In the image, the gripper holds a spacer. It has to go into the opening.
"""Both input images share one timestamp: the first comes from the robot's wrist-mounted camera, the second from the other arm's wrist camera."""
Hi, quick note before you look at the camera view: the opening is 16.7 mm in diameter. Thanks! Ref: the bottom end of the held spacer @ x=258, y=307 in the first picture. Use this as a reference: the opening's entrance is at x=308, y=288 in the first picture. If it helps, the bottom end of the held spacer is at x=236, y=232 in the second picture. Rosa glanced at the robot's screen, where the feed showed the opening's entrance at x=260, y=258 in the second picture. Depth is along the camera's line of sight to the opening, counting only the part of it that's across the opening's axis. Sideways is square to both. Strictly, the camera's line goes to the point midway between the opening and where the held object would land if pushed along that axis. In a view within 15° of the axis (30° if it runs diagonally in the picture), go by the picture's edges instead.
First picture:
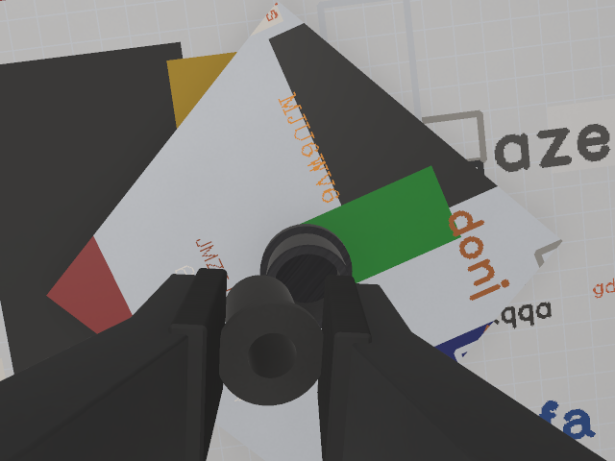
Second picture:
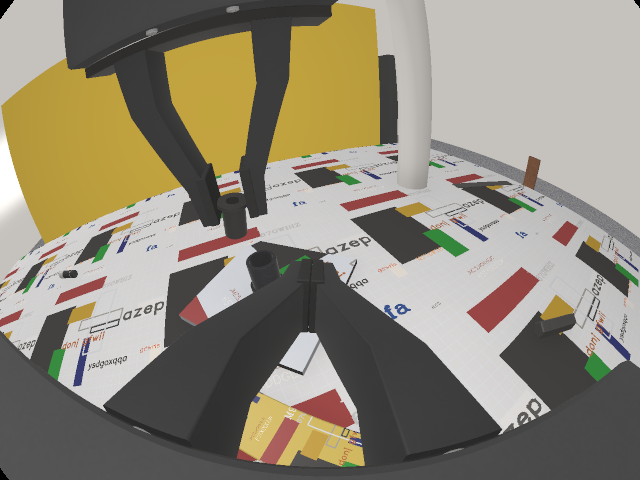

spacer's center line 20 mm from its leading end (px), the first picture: x=270, y=349
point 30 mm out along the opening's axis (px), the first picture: x=312, y=320
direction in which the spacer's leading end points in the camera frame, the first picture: [-0.17, -0.25, 0.95]
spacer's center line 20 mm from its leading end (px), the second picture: x=233, y=204
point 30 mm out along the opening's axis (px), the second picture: x=250, y=219
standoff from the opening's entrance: 23 mm
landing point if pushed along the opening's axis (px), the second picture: x=245, y=261
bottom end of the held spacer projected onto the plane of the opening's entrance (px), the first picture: x=263, y=284
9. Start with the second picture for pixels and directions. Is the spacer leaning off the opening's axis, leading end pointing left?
yes
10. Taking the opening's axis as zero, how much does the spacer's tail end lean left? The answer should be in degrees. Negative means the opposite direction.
-8
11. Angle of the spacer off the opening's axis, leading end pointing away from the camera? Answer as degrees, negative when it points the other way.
9
